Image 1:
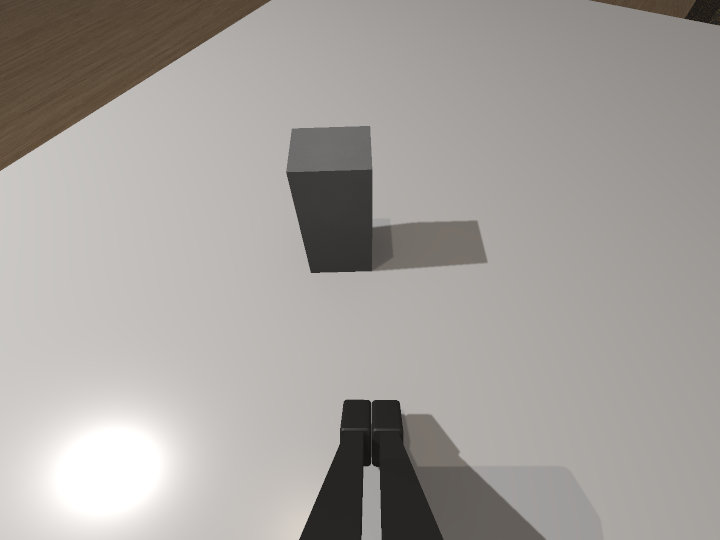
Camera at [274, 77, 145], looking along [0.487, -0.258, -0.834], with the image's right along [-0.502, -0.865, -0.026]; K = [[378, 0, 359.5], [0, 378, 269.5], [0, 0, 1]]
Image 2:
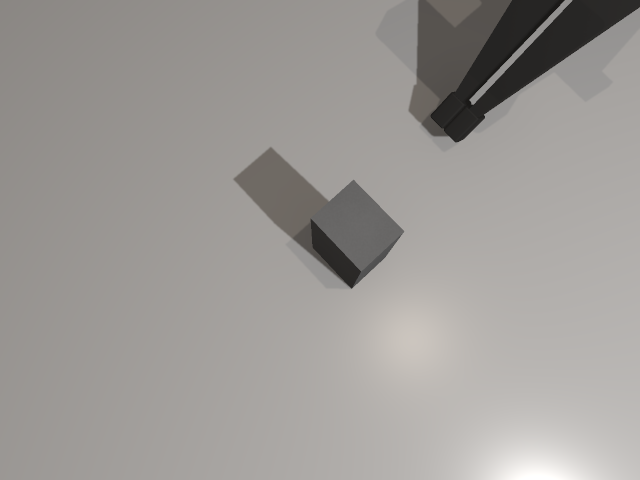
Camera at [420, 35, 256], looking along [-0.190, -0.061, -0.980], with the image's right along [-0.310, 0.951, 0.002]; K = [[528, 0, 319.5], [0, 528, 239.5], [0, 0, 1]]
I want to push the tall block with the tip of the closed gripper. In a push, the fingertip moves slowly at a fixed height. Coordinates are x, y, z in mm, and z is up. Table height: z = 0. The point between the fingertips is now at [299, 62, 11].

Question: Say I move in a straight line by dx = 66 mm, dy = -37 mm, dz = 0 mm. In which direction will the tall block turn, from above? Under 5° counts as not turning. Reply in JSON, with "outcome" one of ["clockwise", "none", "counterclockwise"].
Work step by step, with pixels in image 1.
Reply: The push goes from [371, 416] to [366, 239].
In image 1, it goes mostly up.
The center of mass is at [336, 208]. Projected to the push's height, it's at [340, 237].
The push's line passes right of the center of mass.
Pushing up, right of the center of mass, turns it counterclockwise.
Answer: {"outcome": "counterclockwise"}
